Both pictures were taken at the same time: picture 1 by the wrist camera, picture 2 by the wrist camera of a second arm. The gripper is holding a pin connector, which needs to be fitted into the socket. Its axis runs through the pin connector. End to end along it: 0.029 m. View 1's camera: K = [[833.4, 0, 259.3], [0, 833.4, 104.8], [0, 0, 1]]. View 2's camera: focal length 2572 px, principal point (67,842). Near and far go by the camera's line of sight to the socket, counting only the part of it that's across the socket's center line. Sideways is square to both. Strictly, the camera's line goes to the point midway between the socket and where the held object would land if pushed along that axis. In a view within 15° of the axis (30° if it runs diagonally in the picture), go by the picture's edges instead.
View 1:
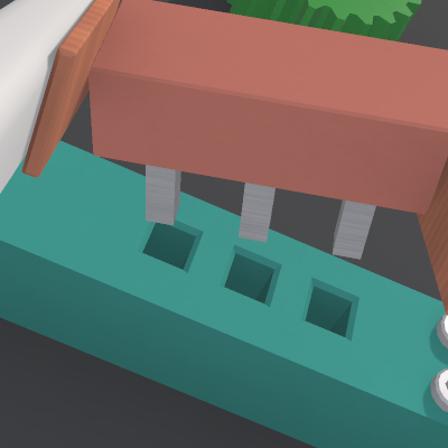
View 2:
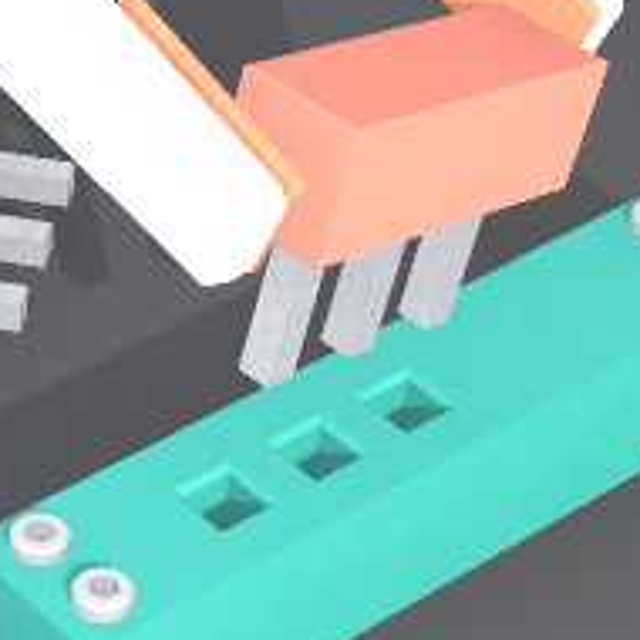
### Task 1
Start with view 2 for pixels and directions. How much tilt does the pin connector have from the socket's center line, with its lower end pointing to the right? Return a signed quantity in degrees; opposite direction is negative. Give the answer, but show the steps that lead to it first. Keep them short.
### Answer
Lower end at (346,344)
20 mm back along its center line: (406,151)
If it were straight, that would be at (371,165)
The difference has a component of 33.2 px to the right
At about 11.17 px/mm, that's 33.2 / 11.17 = 3.0 mm
Its top leans asin(3.0 / 20) = 9° that way, so its lower end points to the left
Answer: -9
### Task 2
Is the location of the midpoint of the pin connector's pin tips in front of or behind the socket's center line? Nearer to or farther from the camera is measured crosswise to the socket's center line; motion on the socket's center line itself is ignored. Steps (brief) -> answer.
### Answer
View 2: lower end at (346,344), socket at (318,447)
View 1: lower end at (254,228), socket at (251,275)
Let g be the gap along the axis, d the offset away from view 2's camera, and s the offset to the right in view 2
s ≈ 1.3 mm
In view 2 it looks 9.9 mm out along the axis: 0.77 g + 0.64 d = 9.9
In view 1 it looks 5.2 mm out along the axis: 0.59 g - 0.65 d + 0.48 s = 5.2
Solving: g = 10.7 mm, d = 2.6 mm
Answer: Behind
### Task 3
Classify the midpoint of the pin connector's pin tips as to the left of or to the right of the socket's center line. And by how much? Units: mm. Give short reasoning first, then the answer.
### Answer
Lower end at (346,344), socket at (318,447)
Gap along the axis ≈ 10.7 mm
Pushed straight in, it lands at (334,430)
Its miss has a component of 13.5 px to the right
Scale that way ≈ 10.23 px/mm
Offset = 13.5 / 10.23 = 1.3 mm
Answer: Right, 1.3 mm
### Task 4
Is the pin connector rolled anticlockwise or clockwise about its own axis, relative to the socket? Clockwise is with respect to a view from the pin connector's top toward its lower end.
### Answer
Anticlockwise
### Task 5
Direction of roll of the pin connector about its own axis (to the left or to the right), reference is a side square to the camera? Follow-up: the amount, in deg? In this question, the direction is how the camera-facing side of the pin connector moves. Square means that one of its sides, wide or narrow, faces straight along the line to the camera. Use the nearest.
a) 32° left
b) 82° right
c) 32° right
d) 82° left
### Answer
a
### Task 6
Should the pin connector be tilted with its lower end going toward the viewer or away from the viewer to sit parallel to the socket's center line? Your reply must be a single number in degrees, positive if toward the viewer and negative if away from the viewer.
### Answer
-10
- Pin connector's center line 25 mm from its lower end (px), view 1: (275,84)
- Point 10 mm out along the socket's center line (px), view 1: (275,235)
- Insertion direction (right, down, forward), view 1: [-0.32, 0.66, 0.68]
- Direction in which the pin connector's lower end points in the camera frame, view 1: [-0.09, 0.72, 0.68]
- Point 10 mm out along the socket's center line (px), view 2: (329,365)
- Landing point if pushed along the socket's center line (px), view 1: (230,272)
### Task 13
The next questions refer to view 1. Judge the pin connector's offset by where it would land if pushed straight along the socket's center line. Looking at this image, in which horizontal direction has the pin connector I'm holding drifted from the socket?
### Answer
To the left.
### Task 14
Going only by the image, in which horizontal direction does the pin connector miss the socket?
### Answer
Leftward
